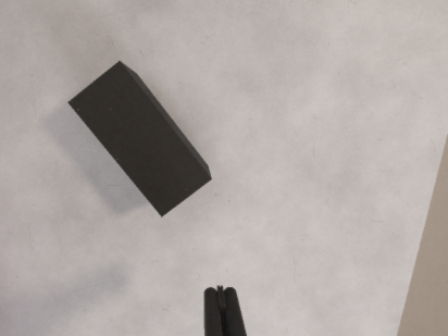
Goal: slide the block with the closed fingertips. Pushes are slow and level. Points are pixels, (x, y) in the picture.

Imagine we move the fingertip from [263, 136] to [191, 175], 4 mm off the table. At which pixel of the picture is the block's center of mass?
[148, 138]

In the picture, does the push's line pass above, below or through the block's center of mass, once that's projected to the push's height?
Below it

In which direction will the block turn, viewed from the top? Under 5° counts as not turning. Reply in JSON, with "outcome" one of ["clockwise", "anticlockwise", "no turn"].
{"outcome": "clockwise"}
